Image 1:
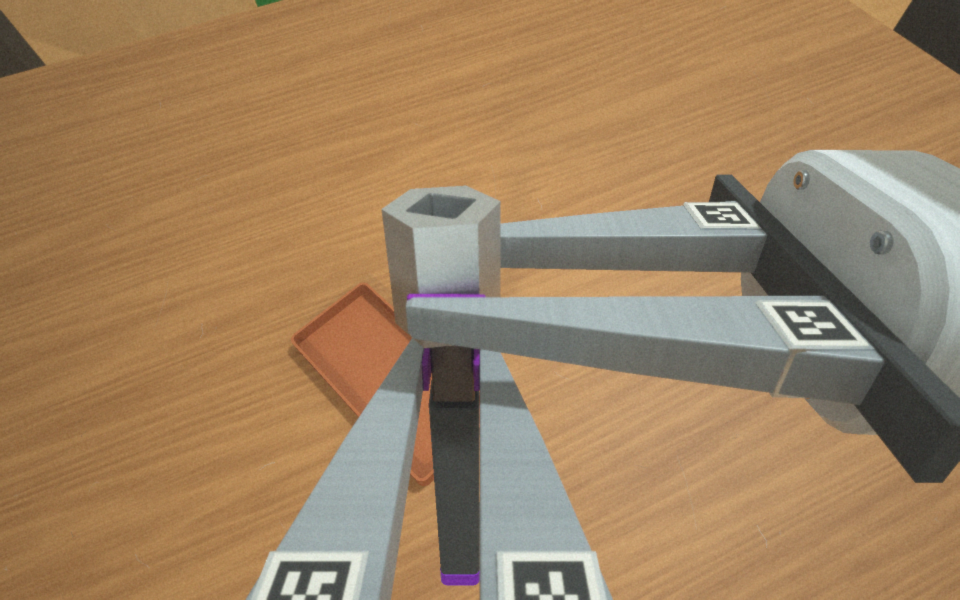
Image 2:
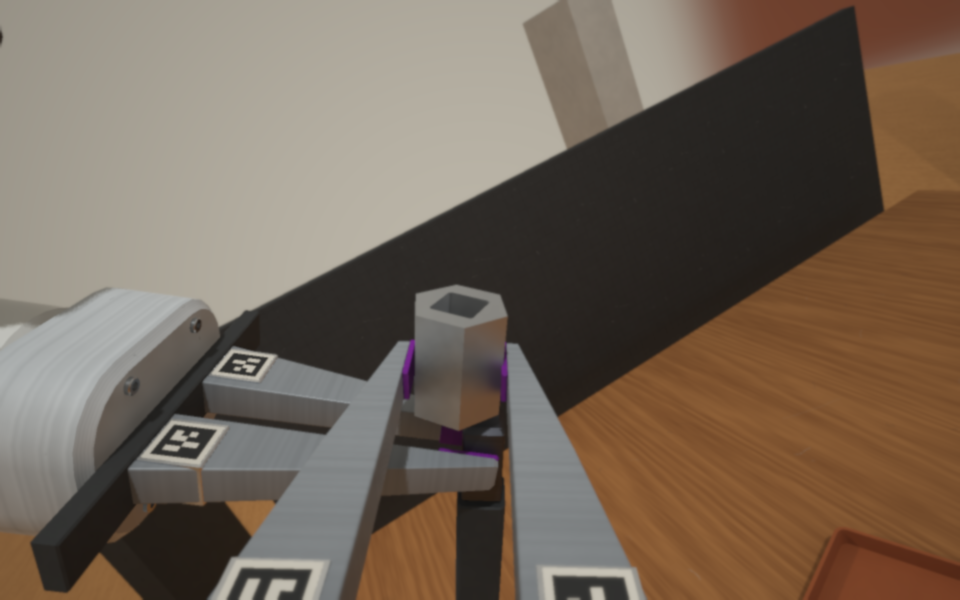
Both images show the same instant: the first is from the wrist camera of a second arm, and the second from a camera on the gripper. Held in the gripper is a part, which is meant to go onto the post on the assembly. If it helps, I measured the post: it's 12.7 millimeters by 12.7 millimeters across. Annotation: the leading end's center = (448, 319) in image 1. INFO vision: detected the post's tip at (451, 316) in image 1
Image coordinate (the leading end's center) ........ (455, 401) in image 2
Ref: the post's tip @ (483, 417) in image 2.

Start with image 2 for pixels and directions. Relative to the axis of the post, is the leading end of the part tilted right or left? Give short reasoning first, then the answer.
Leading end at (455, 401)
30 mm back along its center line: (459, 312)
If it were straight, that would be at (456, 313)
The difference has a component of 3.7 px right
At about 3.57 px/mm, that's 3.7 / 3.57 = 1.0 mm
Its back end leans asin(1.0 / 30) = 2° that way, so its leading end points left
So: Left
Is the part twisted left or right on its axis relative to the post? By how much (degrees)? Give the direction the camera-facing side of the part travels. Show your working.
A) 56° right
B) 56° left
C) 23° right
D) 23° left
Across its leading end, its midline runs from (416, 389) to (495, 414)
Matched to the post, that would run from (411, 399) to (498, 404)
So it's rolled about 23° left
So: D
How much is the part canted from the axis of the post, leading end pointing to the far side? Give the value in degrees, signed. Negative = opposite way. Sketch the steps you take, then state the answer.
If it were straight, the part would be seen about 54° from end-on
It's seen about 55° from end-on
Its back end leans 55 - 54 = 1° to the far side, so its leading end points to the near side
So: -1
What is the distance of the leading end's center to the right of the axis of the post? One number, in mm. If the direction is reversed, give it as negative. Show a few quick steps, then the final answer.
Leading end at (455, 401), post at (483, 417)
Gap along the axis ≈ 5.3 mm
Pushed straight on, it lands at (455, 416)
Its miss has a component of 28.9 px left
Scale that way ≈ 3.25 px/mm
Offset = 28.9 / 3.25 = 8.9 mm
So: -8.9
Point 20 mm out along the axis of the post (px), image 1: (449, 255)
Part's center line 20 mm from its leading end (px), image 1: (444, 252)
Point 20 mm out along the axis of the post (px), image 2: (486, 362)
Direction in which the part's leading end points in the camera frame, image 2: [-0.06, 0.91, 0.41]
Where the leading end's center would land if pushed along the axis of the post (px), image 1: (449, 334)
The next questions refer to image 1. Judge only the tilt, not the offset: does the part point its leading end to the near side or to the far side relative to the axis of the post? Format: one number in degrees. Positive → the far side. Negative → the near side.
-2
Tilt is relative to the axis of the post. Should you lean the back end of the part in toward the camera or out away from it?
toward
